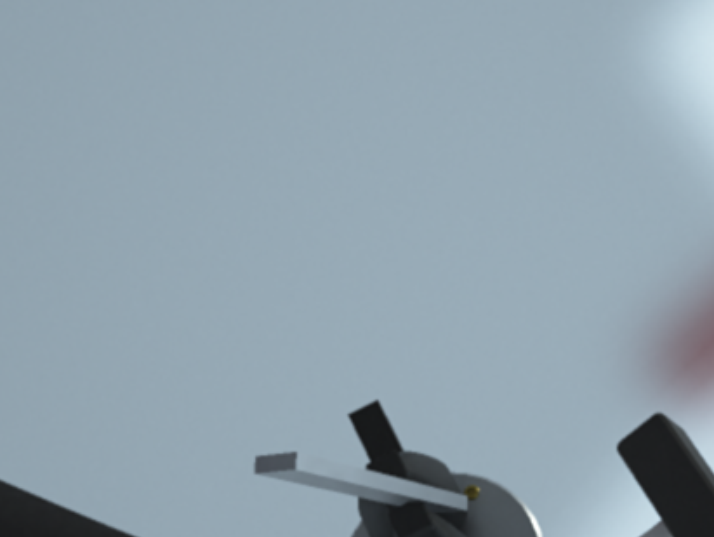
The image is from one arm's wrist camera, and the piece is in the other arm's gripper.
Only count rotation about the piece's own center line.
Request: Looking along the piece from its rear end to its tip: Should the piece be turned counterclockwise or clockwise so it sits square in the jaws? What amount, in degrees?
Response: 32 degrees clockwise

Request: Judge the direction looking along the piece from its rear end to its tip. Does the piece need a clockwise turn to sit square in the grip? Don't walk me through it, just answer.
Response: Yes

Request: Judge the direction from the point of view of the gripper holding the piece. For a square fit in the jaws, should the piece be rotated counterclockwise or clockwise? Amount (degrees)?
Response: 32 degrees clockwise
